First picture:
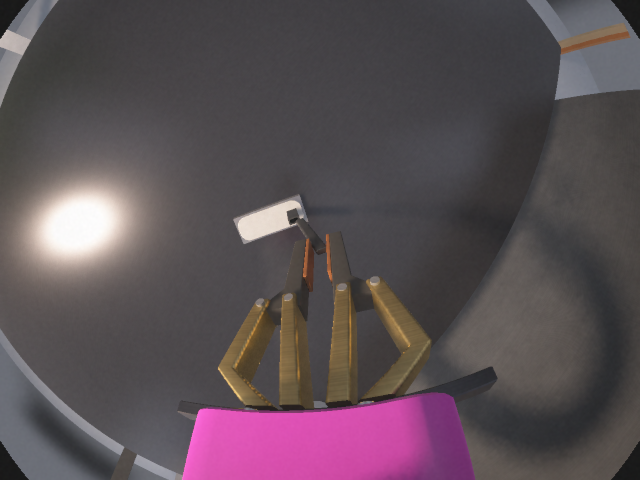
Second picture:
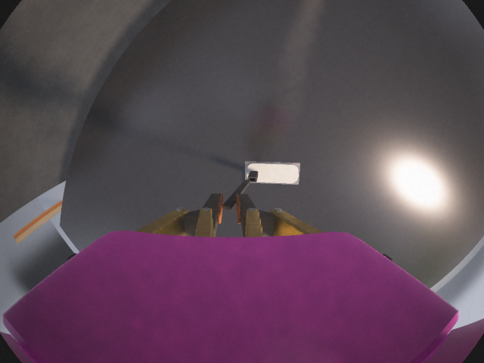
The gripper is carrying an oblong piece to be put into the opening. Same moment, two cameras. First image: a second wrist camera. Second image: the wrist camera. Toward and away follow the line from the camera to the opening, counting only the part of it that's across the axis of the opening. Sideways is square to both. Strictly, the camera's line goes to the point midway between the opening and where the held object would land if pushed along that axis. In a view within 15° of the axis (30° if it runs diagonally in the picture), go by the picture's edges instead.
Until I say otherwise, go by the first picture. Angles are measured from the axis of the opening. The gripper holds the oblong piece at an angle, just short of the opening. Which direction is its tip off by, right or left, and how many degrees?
Left, 5 degrees

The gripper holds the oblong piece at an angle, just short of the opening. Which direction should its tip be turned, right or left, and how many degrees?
Right, 5 degrees

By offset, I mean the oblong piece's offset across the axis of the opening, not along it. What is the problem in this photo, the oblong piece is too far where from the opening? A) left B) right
B
